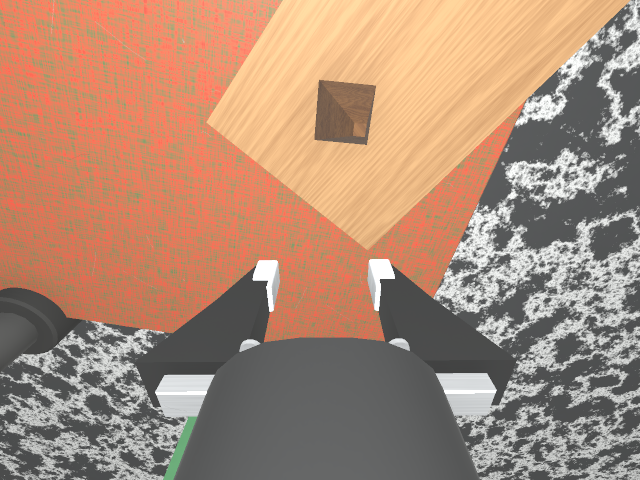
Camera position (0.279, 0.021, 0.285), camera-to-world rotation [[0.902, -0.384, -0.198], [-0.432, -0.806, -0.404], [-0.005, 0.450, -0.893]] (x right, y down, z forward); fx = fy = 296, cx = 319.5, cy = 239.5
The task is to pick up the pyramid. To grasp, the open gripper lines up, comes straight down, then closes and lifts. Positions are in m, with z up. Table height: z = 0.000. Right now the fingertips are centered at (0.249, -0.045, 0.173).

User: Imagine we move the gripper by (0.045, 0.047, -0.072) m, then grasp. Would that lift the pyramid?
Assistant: Yes
